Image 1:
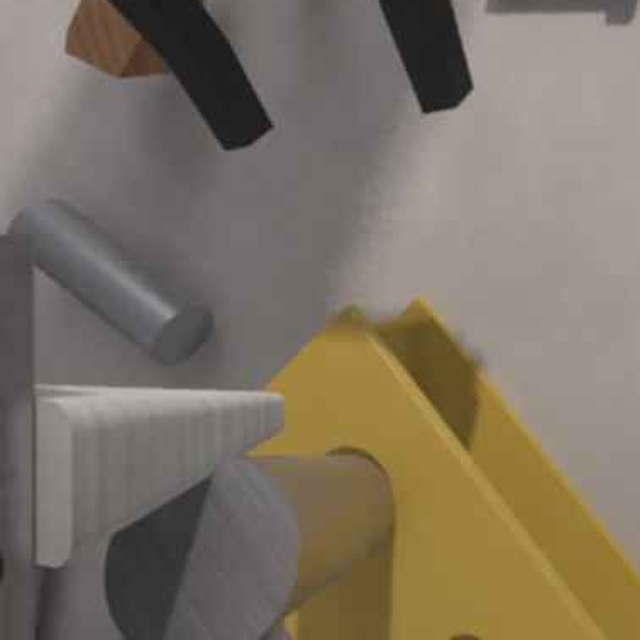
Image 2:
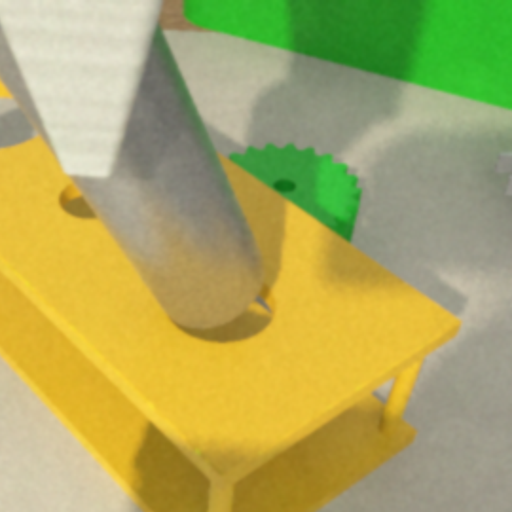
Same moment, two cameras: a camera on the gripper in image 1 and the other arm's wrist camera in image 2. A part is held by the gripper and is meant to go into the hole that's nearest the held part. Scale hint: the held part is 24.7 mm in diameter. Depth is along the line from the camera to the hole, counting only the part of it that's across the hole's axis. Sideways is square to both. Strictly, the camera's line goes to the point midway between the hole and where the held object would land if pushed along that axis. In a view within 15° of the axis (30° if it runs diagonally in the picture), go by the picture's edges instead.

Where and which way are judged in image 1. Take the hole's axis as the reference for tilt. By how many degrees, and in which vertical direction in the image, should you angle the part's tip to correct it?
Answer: 3° up
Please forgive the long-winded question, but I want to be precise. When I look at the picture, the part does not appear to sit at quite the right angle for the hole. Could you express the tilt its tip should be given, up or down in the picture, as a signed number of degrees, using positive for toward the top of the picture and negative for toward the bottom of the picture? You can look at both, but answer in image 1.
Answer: +3°
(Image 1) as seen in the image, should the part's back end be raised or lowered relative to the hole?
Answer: it should be lowered.
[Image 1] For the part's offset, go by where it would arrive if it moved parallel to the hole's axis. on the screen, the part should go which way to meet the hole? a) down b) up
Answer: b
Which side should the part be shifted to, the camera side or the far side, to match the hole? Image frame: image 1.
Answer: The far side, 2 mm.
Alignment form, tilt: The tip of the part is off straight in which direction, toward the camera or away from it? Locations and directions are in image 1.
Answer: The tip is off straight by 26° away from the camera.
